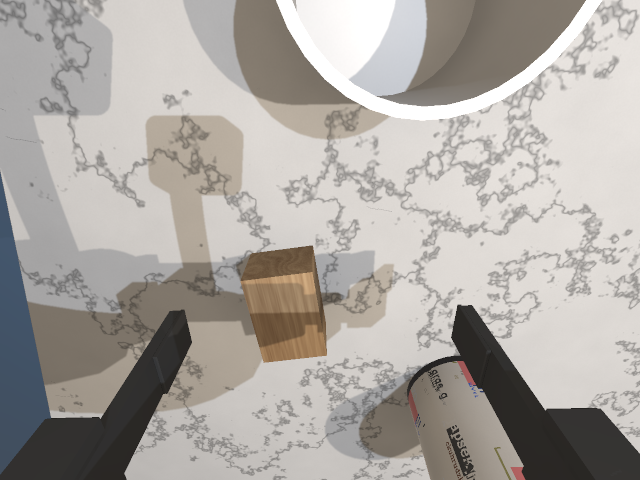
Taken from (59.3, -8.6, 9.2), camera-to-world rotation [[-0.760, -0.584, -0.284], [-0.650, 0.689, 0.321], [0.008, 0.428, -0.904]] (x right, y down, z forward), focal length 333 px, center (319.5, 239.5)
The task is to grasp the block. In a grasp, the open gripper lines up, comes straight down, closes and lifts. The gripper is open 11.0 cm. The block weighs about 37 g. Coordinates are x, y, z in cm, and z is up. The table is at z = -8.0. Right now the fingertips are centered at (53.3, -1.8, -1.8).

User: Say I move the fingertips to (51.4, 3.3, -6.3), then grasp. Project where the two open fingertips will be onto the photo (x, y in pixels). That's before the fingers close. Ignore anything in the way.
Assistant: (197, 344) and (380, 341)

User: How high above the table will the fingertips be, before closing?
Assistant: 1.7 cm

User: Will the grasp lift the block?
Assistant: Yes

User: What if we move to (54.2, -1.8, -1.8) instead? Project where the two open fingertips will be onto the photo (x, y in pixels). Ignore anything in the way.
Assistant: (170, 315) and (440, 310)

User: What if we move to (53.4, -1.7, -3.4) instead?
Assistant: (197, 302) and (436, 297)
